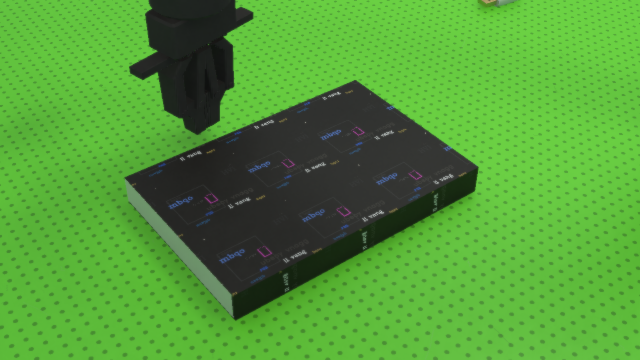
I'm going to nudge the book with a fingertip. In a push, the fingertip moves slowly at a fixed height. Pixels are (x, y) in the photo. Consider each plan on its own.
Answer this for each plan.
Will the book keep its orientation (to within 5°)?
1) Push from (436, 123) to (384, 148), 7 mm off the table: Yes.
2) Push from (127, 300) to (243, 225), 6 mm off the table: Yes.
